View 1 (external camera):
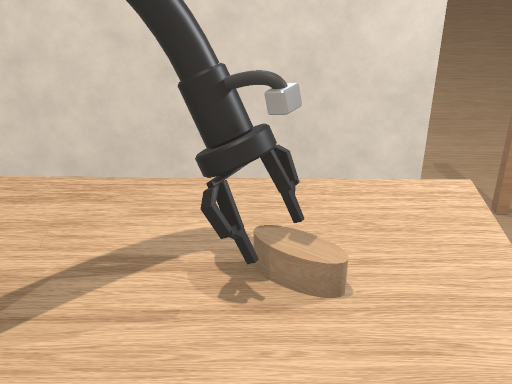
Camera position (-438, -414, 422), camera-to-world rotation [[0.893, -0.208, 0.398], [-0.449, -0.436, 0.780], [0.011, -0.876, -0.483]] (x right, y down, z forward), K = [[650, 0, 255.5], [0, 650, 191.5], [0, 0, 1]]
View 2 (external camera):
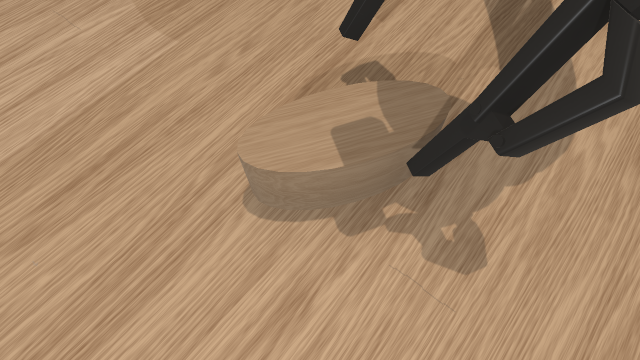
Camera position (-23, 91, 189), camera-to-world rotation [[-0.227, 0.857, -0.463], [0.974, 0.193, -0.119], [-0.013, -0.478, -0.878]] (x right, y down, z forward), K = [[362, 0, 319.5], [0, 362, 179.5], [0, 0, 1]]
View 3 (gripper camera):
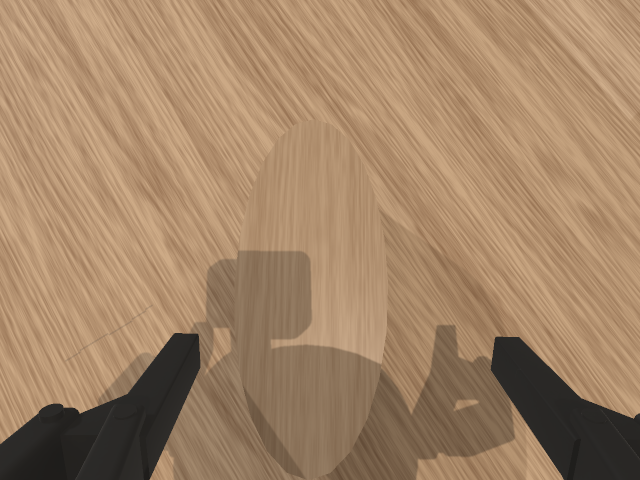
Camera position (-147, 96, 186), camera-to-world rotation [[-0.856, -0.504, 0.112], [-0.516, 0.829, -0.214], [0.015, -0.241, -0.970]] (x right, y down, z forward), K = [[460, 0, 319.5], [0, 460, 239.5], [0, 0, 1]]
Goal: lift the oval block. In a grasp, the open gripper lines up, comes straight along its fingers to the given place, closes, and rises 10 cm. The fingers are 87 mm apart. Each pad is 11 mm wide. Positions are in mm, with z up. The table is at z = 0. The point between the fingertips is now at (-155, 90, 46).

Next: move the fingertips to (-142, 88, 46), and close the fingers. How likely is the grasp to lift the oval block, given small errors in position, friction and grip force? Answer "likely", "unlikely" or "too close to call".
too close to call
